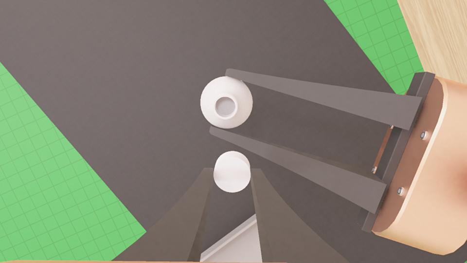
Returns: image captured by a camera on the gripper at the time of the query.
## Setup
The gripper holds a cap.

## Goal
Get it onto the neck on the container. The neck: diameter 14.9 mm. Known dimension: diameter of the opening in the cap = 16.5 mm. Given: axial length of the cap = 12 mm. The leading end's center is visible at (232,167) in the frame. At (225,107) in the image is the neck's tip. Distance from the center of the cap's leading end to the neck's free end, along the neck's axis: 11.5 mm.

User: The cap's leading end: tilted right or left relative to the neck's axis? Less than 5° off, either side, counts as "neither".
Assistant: neither

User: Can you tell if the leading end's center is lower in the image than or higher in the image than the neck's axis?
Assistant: Lower

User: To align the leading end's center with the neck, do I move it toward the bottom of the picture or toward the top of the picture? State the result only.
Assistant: Up

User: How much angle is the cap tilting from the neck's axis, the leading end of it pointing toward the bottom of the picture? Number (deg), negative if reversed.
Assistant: -1.1

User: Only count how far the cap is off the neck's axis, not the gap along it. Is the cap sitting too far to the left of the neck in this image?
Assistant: No

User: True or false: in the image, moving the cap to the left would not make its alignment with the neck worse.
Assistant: True

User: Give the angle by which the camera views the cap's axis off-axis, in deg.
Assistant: 19.1°

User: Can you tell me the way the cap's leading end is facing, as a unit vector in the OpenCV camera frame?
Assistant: [0.03, -0.20, 0.98]

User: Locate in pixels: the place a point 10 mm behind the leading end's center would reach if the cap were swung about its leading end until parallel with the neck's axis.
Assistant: (232,173)

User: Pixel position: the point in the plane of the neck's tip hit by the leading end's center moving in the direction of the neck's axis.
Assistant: (232,161)

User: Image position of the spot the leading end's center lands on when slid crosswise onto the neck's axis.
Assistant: (224,109)
